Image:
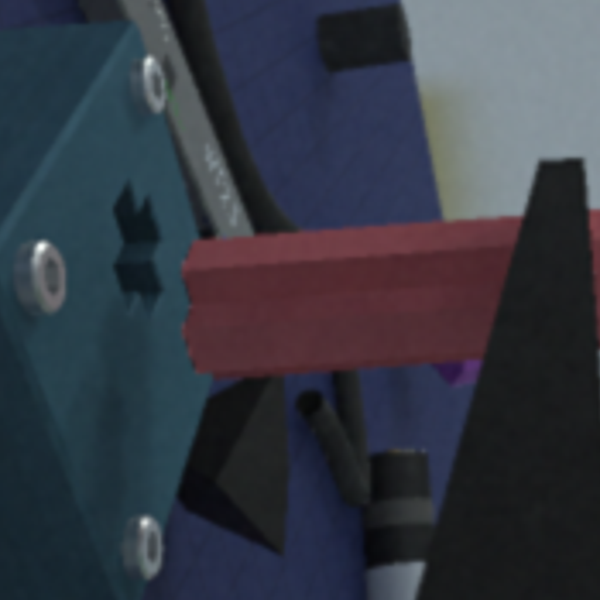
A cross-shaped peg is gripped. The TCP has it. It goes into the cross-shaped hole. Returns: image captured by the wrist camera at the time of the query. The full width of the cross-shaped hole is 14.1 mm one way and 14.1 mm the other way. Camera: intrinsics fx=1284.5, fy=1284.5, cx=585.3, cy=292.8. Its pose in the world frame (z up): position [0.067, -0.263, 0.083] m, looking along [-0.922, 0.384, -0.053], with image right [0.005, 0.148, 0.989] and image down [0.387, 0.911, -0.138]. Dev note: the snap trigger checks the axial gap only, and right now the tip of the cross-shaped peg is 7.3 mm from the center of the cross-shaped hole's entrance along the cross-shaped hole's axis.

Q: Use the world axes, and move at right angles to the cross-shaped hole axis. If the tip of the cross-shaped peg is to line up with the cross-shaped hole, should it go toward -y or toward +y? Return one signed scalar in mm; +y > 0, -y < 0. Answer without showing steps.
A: -4.5
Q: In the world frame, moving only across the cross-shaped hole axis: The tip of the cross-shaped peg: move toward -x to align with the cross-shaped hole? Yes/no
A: yes
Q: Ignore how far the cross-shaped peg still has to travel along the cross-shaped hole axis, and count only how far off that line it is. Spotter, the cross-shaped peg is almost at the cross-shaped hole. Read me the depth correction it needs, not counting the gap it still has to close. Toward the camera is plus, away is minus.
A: -4.5 mm
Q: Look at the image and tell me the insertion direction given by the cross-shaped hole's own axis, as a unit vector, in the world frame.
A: [0.02, -0.07, -1.00]
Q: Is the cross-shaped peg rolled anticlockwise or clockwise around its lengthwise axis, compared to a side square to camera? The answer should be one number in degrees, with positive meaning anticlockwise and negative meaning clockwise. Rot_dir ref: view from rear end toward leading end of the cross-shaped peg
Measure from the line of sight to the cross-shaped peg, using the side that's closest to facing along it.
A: 34
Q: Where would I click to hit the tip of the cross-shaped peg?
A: (201, 311)
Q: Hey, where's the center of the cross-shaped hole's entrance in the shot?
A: (140, 252)
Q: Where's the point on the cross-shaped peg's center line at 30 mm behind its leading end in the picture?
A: (493, 288)
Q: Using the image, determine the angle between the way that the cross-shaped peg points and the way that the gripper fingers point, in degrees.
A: 92°
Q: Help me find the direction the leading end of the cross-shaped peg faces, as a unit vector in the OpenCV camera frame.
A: [-1.00, 0.08, 0.01]
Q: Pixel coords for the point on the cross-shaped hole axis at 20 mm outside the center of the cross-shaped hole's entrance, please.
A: (328, 238)
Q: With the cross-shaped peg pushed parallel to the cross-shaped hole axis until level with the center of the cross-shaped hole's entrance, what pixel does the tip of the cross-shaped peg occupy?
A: (130, 316)
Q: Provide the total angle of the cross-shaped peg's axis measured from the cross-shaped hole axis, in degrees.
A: 0°
